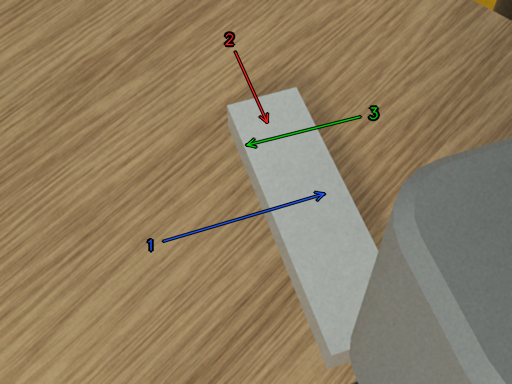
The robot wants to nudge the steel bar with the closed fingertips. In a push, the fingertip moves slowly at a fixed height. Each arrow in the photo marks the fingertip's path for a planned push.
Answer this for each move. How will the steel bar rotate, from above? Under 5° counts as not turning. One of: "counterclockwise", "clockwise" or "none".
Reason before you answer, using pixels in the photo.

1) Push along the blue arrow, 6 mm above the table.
Center of mass: (310, 214)
Path: (163, 241) to (323, 193)
Looking along the push, its line passes 9 mm left of the center of mass.
Pushing on the left turns it clockwise.
Answer: clockwise
